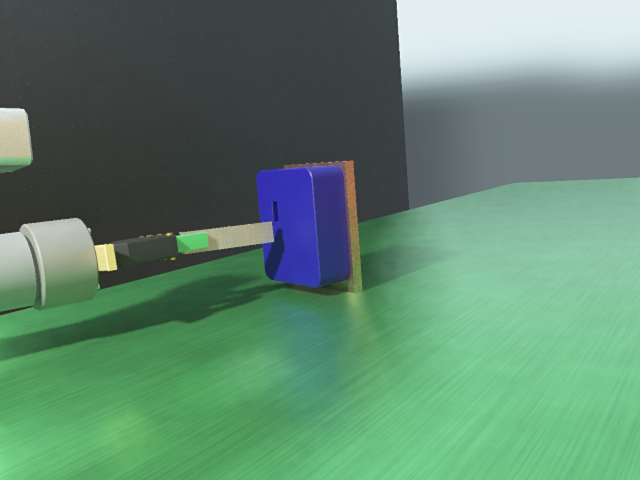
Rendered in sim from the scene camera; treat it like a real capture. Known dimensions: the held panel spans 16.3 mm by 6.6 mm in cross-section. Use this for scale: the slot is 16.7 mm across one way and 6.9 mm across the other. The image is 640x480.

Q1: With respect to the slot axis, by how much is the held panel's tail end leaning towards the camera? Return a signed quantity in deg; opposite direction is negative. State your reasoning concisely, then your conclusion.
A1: Leading end at (271, 231)
50 mm back along its center line: (212, 239)
If it were straight, that would be at (217, 240)
The difference has a component of 5.4 px farther from the camera
At about 0.64 px/mm, that's 5.4 / 0.64 = 8.4 mm
Its tail end leans asin(8.4 / 50) = 10° that way, so its leading end points closer to the camera
Answer: -10
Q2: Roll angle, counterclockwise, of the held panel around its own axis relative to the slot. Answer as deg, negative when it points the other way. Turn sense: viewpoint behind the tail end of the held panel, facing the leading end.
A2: 5
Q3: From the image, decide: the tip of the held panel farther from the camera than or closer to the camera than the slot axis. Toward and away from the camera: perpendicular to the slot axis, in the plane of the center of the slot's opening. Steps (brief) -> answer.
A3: Leading end at (271, 231), slot at (275, 211)
Gap along the axis ≈ 11.4 mm
Pushed straight in, it lands at (282, 229)
Its miss has a component of 4.9 px closer to the camera
Scale that way ≈ 0.7 px/mm
Offset = 4.9 / 0.7 = 7.0 mm
Answer: closer
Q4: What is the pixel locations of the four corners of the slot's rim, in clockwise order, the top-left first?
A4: (271, 201), (276, 201), (278, 222), (273, 221)
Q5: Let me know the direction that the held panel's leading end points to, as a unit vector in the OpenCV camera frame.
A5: [0.87, -0.12, 0.48]
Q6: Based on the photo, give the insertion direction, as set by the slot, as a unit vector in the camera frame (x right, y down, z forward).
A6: [0.77, -0.14, 0.62]
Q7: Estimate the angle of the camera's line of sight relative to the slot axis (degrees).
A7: 55°
